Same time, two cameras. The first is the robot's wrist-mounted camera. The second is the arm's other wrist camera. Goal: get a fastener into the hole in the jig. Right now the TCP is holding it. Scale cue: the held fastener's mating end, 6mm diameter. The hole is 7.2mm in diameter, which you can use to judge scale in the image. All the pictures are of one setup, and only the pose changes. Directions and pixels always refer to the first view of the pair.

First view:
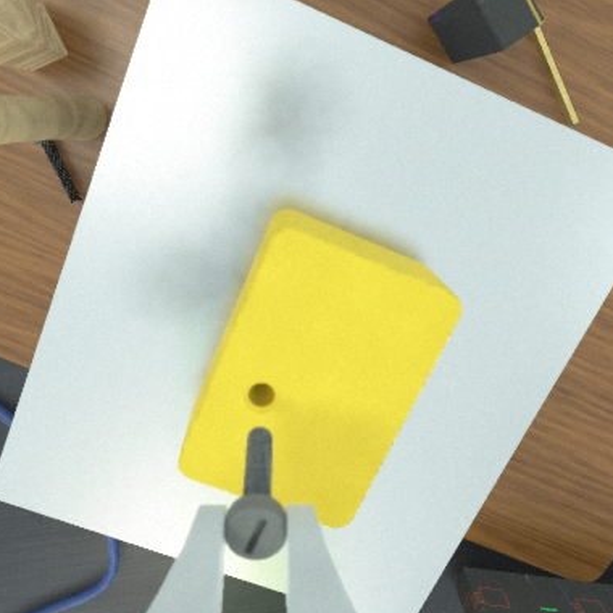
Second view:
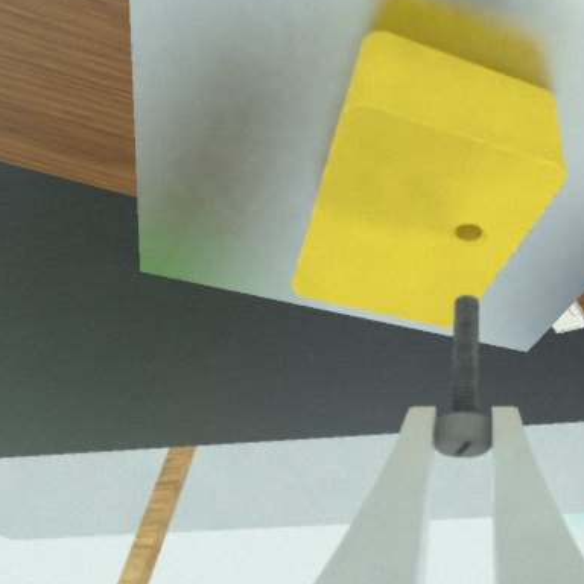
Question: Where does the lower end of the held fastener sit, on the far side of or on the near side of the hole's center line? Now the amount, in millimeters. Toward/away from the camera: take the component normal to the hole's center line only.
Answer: 0.0 mm
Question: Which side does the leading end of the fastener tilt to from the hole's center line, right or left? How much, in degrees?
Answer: 0°
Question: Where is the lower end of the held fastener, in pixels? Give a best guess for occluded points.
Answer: (259, 437)

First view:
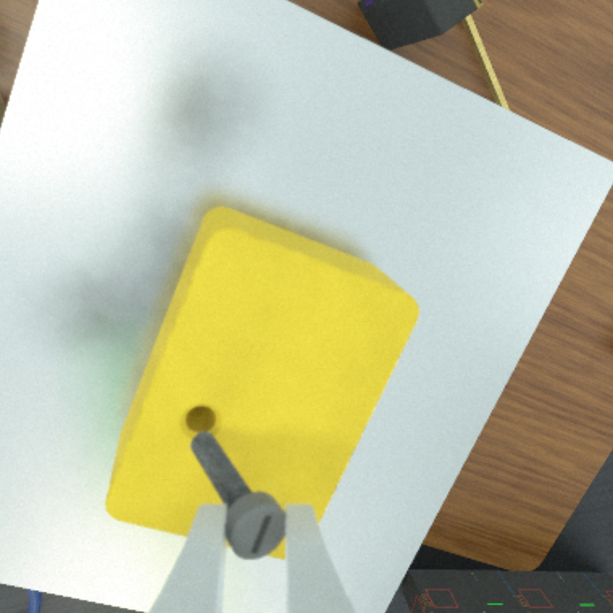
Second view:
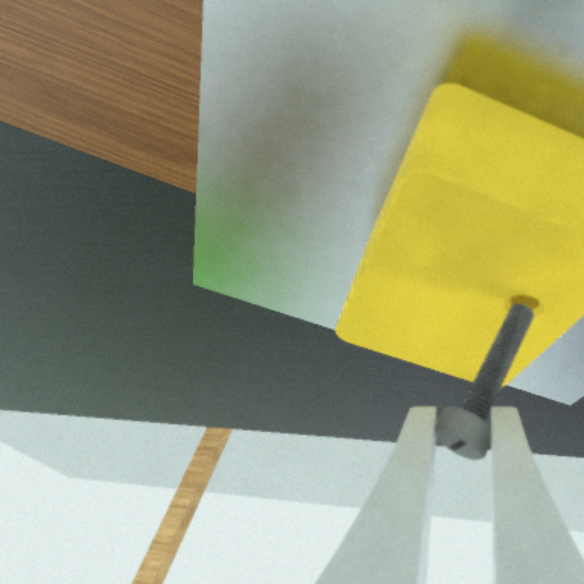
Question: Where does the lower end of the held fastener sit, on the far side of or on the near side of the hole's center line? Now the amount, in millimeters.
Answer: 3.4 mm to the far side
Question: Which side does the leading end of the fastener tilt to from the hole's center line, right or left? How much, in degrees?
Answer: 17° left
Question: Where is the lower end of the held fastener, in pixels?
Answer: (202, 442)

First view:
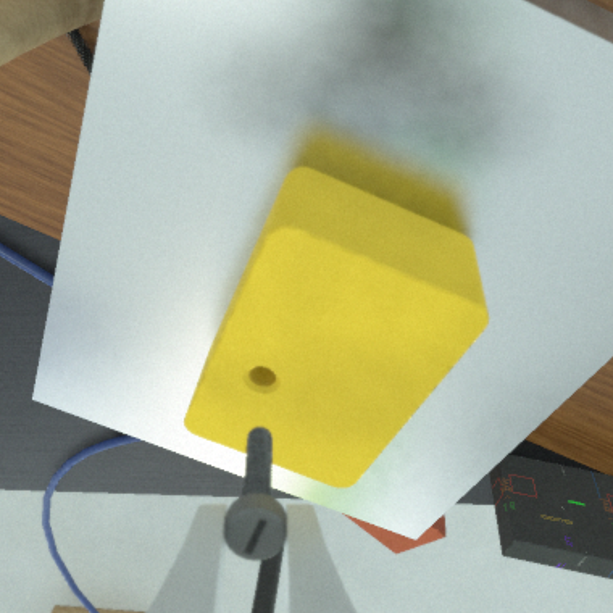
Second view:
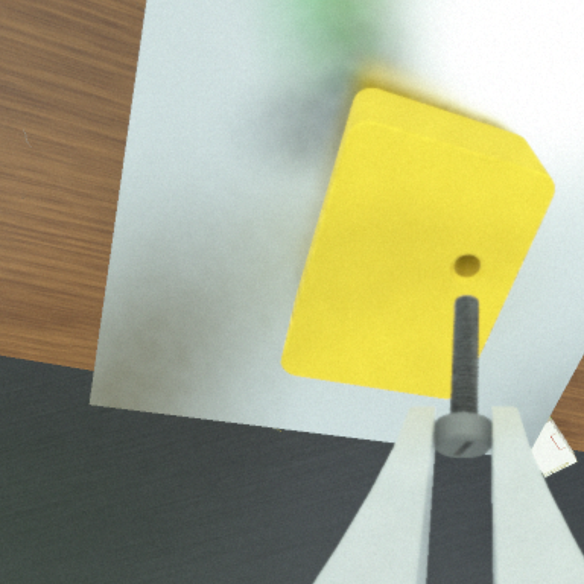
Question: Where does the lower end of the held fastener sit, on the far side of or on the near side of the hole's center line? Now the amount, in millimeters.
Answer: 1.4 mm to the far side
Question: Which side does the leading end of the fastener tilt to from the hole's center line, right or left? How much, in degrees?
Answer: 5° left
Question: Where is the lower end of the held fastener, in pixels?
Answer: (259, 437)

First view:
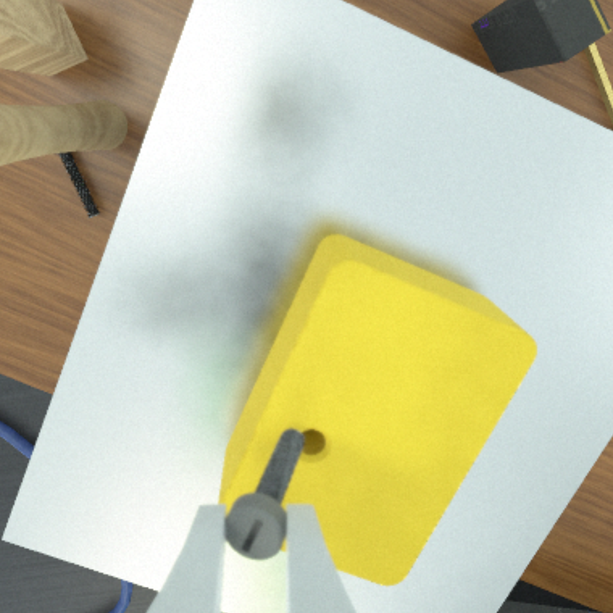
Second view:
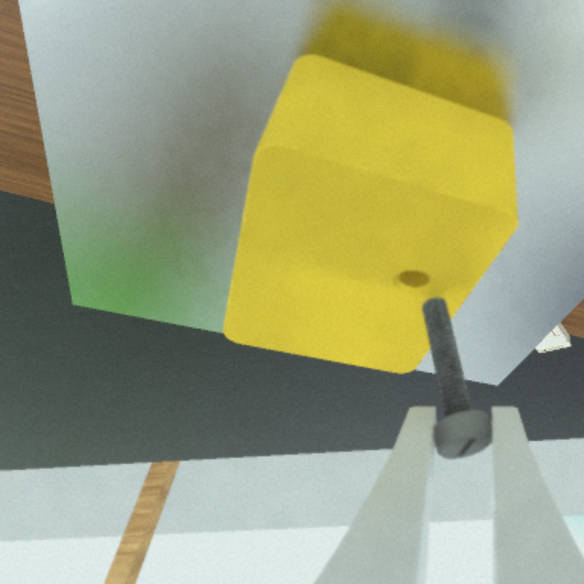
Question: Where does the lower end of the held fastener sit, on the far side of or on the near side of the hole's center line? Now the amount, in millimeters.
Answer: 4.2 mm to the near side
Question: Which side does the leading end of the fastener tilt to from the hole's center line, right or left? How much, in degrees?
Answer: 14° right
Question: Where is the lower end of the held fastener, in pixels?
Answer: (292, 439)

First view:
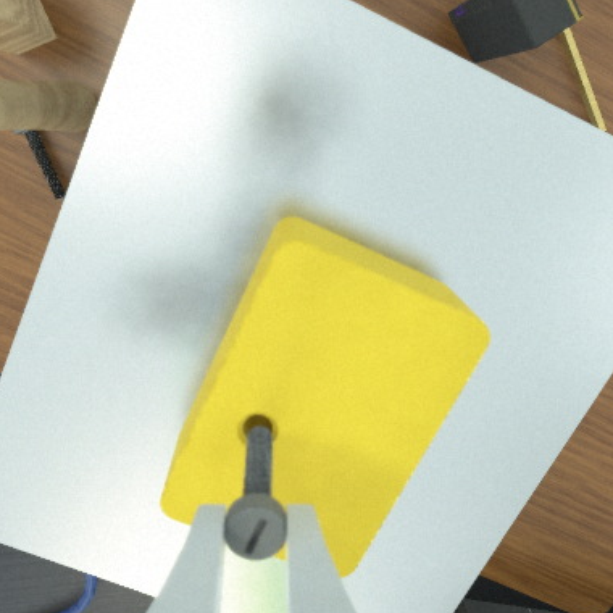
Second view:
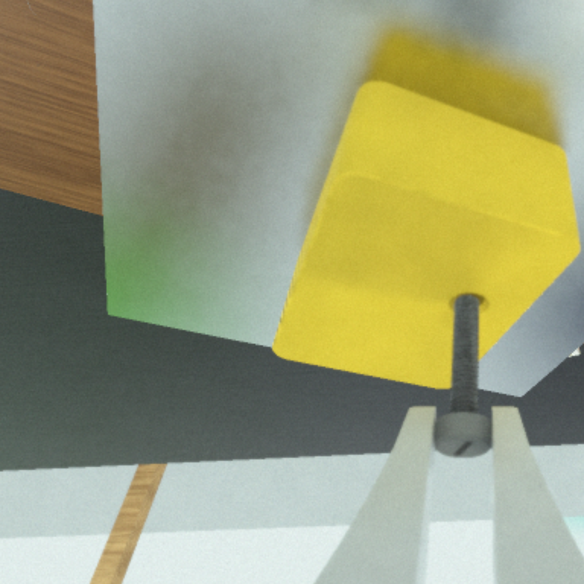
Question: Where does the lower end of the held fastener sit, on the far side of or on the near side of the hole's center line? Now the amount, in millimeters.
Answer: 1.5 mm to the far side
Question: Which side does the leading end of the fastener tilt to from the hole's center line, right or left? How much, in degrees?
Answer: 0°
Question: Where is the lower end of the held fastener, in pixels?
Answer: (259, 437)

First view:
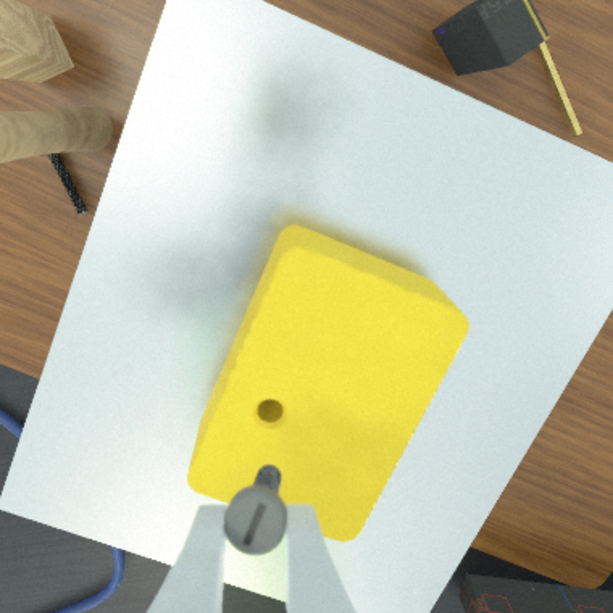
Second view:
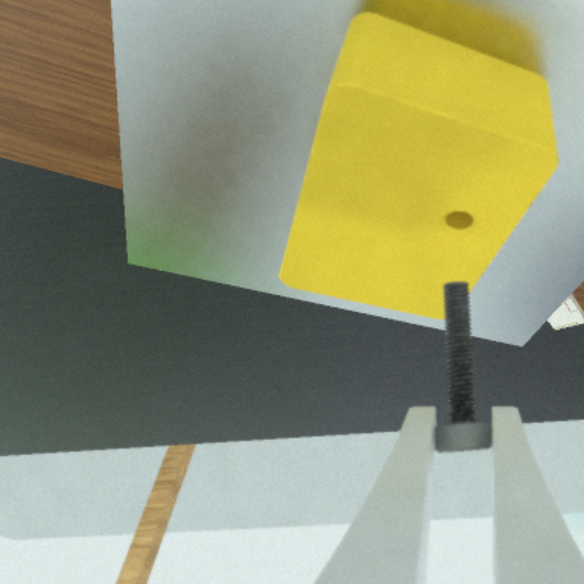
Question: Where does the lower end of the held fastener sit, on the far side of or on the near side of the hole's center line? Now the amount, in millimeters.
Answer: 4.7 mm to the far side
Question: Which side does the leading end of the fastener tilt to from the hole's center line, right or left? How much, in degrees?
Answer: 4° right
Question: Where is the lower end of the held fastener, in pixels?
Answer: (269, 476)
